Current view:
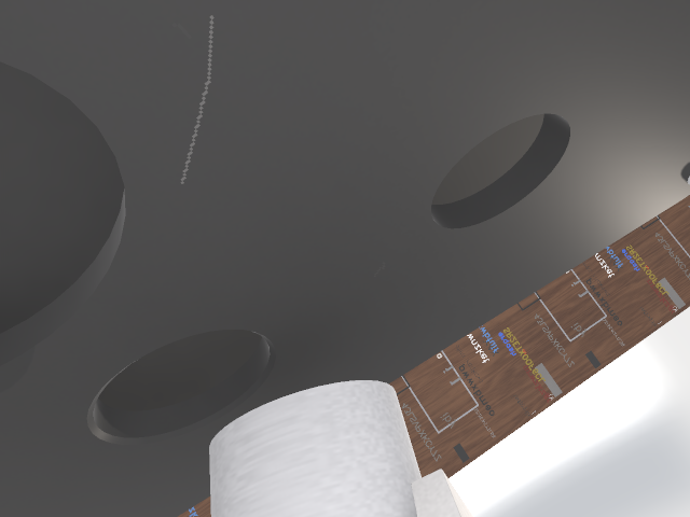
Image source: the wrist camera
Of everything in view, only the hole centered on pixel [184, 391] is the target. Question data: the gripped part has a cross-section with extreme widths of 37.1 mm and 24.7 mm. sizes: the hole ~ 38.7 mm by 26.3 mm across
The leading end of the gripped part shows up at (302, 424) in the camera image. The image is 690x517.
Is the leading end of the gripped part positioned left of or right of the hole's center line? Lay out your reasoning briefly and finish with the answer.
Leading end at (302, 424), hole at (184, 391)
Gap along the axis ≈ 14.7 mm
Pushed straight in, it lands at (283, 360)
Its miss has a component of 103.6 px right
Scale that way ≈ 5.16 px/mm
Offset = 103.6 / 5.16 = 20.1 mm
Answer: right
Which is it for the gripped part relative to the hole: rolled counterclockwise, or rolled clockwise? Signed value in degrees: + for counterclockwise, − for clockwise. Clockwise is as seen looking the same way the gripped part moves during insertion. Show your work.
Across its leading end, its midline runs from (220, 458) to (391, 387)
Matched to the hole, that would run from (224, 460) to (388, 384)
So it's rolled about 4° clockwise
Answer: -4
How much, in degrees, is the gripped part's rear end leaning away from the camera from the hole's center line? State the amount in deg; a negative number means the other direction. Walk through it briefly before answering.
If it were straight, the gripped part would be seen about 63° from end-on
It's seen about 67° from end-on
Its rear end leans 67 - 63 = 4° away from the camera, so its leading end points toward the camera
Answer: 4
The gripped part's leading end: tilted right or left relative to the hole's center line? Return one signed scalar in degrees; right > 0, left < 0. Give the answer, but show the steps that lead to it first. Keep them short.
Leading end at (302, 424)
10 mm back along its center line: (310, 480)
If it were straight, that would be at (317, 476)
The difference has a component of 6.4 px left
At about 5.93 px/mm, that's 6.4 / 5.93 = 1.1 mm
Its rear end leans asin(1.1 / 10) = 6° that way, so its leading end points right
Answer: 6
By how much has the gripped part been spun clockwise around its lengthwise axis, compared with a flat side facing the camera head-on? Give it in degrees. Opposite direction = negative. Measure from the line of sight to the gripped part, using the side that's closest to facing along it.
-26
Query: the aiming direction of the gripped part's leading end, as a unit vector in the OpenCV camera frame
[-0.21, -0.73, 0.65]
